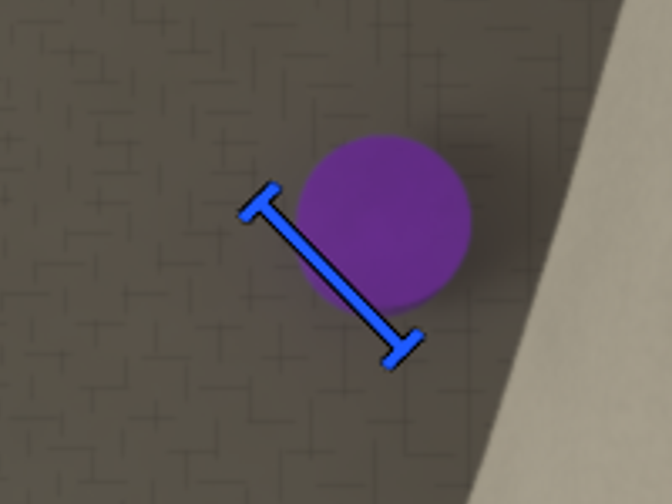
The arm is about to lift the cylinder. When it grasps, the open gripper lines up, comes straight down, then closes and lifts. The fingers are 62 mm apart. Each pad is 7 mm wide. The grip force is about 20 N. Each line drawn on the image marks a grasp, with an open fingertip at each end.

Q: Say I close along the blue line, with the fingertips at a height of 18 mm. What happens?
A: It slips out as the fingers close.
